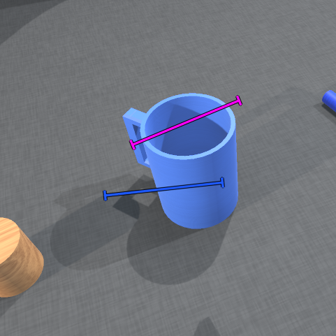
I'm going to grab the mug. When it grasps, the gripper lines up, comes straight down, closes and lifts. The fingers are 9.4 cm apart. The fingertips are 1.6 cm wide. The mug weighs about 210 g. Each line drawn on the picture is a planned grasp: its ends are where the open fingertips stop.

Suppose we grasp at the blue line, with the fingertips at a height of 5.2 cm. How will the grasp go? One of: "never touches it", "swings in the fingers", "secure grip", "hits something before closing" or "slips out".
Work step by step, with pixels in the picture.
Open fingertips: [105, 195] and [222, 182]
Way in: a finger hits the mug at [220, 148].
Answer: hits something before closing
